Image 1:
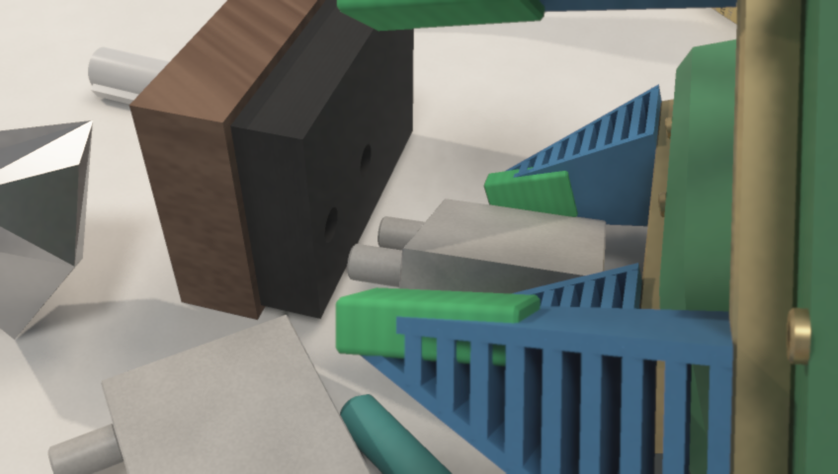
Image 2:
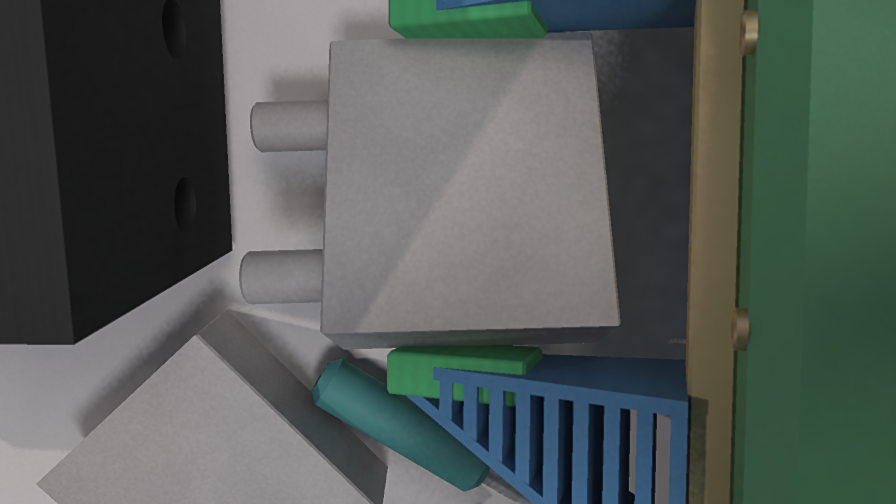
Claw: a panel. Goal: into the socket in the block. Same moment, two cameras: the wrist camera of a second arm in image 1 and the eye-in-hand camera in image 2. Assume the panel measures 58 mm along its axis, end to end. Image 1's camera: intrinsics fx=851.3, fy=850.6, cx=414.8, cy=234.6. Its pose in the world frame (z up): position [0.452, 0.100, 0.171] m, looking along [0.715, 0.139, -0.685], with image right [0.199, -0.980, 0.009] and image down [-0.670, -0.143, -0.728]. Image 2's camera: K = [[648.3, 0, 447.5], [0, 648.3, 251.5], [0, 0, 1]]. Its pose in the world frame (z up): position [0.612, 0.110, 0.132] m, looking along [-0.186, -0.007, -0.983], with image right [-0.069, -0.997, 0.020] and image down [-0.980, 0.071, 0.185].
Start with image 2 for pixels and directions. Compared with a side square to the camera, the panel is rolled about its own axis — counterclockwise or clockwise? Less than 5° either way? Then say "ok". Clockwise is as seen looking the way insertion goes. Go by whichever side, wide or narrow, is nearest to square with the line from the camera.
clockwise

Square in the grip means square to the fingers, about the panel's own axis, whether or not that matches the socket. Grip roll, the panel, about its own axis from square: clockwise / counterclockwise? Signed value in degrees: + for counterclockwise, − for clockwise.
-19

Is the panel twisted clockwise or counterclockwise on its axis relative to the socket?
clockwise

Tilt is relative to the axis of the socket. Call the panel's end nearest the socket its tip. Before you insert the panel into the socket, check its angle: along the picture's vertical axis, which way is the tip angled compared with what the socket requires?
Down

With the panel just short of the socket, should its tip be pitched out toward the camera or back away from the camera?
Out toward the camera

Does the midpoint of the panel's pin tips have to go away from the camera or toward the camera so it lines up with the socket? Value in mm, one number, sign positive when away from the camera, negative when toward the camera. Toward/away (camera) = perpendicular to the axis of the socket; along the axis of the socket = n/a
-5.8

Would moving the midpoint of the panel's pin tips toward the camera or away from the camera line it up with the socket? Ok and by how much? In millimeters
toward, 5.8 mm

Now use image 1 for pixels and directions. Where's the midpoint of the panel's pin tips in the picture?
[367, 245]

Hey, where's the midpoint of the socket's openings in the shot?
[349, 191]

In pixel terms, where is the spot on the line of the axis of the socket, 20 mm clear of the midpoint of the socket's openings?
[422, 205]

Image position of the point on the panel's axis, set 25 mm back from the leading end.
[464, 260]

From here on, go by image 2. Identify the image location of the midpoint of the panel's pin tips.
[251, 200]

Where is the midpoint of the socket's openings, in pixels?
[180, 119]

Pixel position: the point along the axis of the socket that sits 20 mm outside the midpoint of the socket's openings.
[306, 121]

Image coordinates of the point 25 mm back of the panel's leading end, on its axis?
[398, 195]

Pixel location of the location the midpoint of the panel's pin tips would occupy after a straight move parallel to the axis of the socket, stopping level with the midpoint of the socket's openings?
[196, 199]

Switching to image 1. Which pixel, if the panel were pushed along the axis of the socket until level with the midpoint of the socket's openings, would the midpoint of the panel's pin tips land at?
[333, 238]

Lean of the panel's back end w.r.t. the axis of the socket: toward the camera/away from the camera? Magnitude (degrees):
0°
